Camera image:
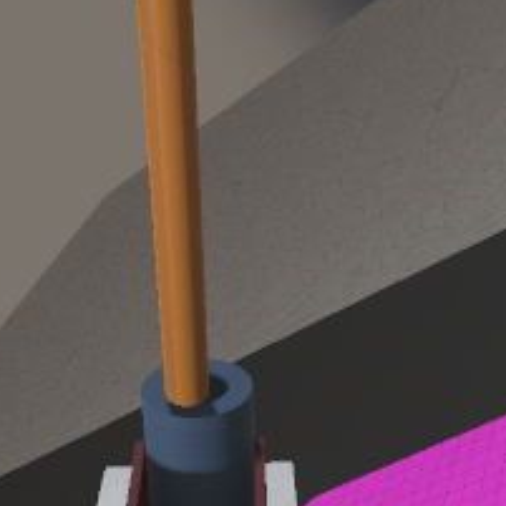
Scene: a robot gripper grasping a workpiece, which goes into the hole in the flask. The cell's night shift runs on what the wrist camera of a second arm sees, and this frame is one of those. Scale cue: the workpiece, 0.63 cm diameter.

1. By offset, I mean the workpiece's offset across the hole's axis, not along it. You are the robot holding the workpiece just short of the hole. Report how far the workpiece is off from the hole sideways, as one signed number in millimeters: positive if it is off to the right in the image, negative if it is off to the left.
-1.4 mm
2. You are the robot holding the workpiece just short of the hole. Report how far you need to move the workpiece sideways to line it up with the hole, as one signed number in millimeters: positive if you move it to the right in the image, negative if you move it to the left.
+1.4 mm
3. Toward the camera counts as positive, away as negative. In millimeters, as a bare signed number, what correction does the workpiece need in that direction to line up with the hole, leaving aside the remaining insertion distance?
-3.4
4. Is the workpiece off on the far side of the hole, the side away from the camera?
No
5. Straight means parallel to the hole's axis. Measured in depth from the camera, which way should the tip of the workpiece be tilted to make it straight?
Toward the camera
